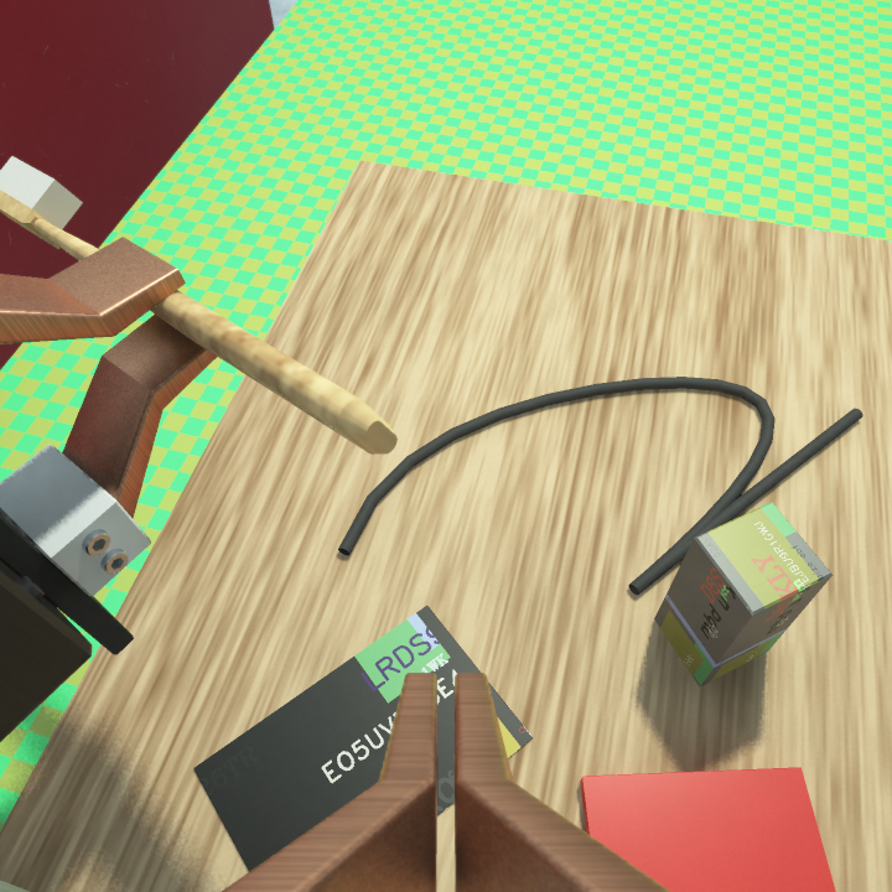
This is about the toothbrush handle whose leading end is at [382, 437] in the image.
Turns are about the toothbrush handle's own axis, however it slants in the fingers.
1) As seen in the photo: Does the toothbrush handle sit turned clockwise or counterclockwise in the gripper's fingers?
Counterclockwise

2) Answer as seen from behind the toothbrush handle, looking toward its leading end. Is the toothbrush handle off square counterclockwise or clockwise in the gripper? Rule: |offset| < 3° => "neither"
Clockwise
